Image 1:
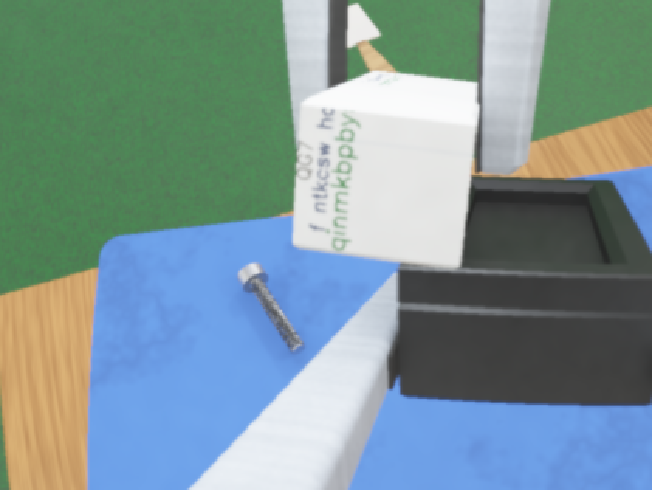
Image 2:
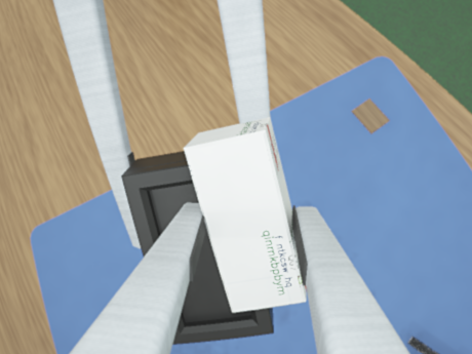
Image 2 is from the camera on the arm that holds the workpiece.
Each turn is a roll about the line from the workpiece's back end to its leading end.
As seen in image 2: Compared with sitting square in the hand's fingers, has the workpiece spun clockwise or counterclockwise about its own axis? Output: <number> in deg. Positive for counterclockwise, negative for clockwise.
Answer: +16

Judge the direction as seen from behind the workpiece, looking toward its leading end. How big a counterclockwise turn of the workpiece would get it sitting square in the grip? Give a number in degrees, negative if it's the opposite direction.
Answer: -16

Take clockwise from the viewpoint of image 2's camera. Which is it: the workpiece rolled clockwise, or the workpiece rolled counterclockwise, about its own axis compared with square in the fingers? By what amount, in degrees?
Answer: counterclockwise, 16°

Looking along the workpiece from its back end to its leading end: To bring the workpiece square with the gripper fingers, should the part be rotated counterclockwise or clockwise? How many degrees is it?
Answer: clockwise, 16°
